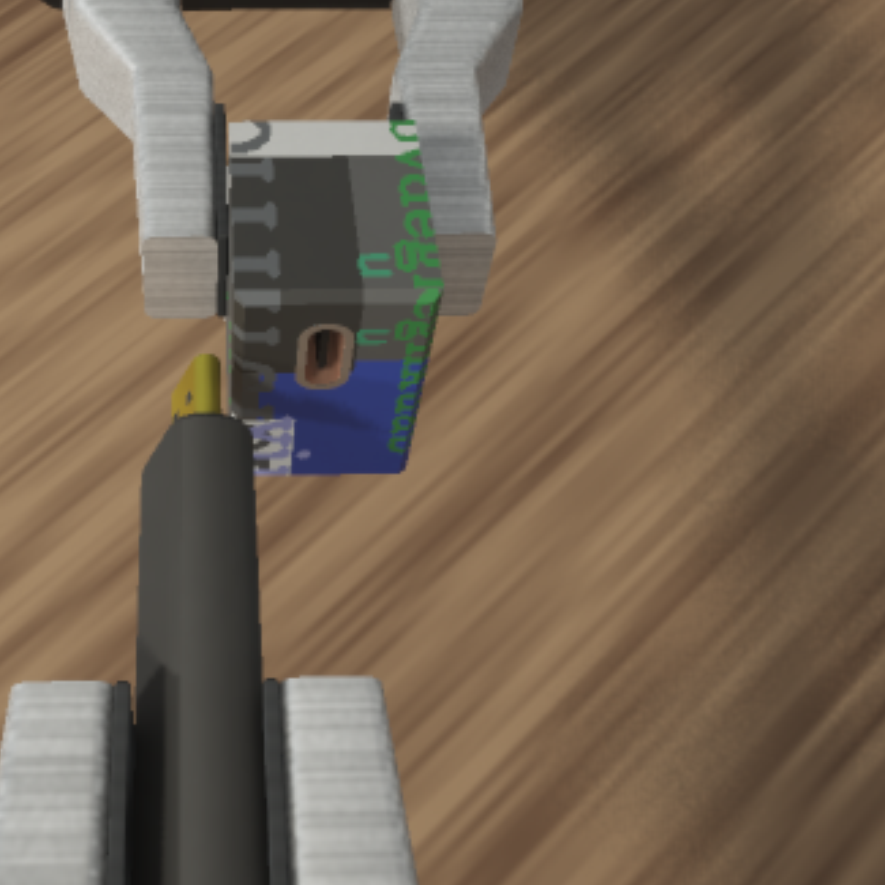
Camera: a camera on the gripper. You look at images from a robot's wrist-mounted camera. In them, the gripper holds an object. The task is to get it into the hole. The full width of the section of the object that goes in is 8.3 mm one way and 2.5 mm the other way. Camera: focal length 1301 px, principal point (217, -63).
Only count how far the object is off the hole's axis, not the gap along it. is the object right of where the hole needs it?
no

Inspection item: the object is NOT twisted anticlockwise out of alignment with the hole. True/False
True

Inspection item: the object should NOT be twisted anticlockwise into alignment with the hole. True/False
False

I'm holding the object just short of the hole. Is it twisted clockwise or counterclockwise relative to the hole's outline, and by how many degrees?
Clockwise, 19 degrees.

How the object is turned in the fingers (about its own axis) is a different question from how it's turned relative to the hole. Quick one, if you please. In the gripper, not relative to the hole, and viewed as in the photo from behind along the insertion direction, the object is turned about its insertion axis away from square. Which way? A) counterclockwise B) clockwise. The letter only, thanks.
B

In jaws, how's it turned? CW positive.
+19°

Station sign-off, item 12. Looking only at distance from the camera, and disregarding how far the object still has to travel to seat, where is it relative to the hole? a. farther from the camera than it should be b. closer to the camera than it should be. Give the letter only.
a

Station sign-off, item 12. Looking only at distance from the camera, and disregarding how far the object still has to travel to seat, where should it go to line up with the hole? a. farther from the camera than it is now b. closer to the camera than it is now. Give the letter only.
b
